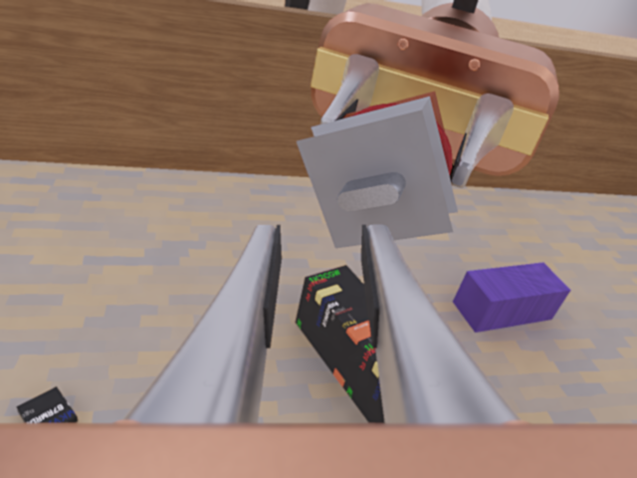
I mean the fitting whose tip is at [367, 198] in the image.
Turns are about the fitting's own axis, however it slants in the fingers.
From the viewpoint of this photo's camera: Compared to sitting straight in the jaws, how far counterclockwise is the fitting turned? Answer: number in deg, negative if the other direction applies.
32
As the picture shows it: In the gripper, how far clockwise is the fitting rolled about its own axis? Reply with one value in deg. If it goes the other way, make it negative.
-32
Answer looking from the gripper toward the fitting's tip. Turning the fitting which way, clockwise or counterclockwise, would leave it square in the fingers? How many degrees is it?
Counterclockwise, 32°
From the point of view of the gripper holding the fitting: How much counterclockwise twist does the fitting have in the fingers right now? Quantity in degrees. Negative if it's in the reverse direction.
-32
